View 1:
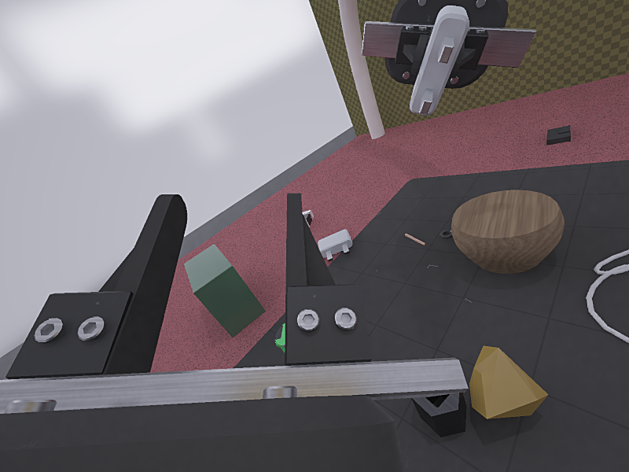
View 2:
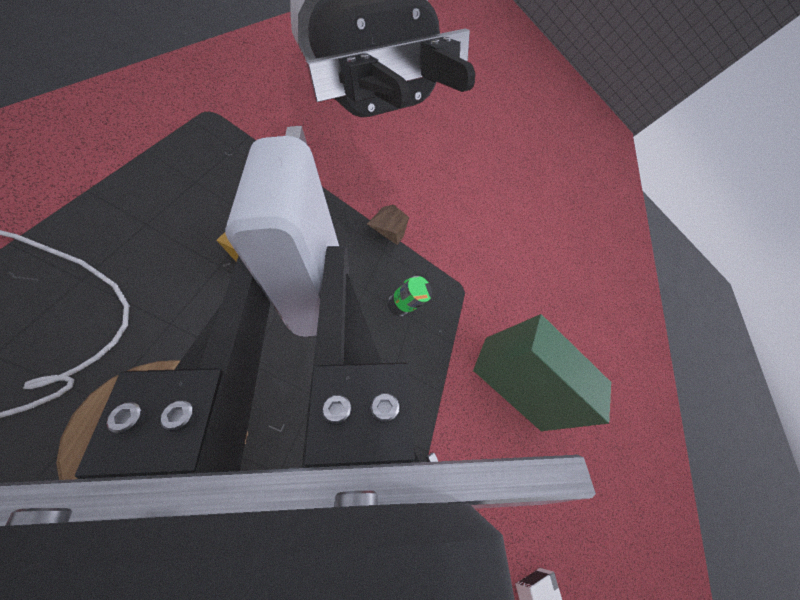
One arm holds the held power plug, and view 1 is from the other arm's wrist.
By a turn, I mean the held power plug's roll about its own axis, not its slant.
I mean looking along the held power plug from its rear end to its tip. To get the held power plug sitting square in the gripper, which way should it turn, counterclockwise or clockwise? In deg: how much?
clockwise, 5.2°
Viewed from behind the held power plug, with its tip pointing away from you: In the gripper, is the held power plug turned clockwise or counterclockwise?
counterclockwise
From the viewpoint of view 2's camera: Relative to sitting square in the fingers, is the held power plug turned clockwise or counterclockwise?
counterclockwise
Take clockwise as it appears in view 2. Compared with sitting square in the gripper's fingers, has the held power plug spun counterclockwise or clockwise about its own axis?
counterclockwise
